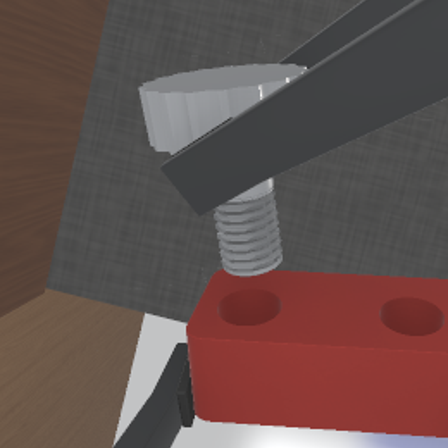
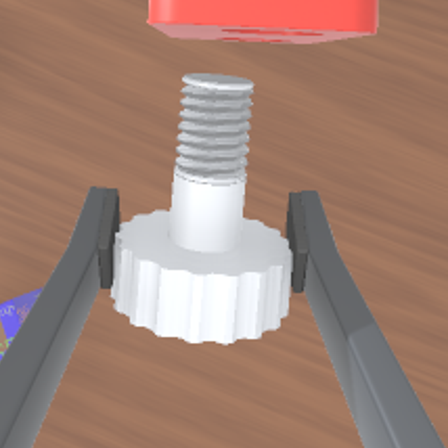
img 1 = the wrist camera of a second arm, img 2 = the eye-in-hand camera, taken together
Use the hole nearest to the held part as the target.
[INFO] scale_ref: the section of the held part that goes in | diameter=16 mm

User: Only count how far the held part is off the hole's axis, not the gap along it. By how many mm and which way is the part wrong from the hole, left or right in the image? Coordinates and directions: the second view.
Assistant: 7.2 mm left
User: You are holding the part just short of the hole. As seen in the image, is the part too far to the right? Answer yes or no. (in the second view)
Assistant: No
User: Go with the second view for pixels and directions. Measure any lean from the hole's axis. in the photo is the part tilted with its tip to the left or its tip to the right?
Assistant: right
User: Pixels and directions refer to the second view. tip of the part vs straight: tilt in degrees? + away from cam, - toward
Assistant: -6°
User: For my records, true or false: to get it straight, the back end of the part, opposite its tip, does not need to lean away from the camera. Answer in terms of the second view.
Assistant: True
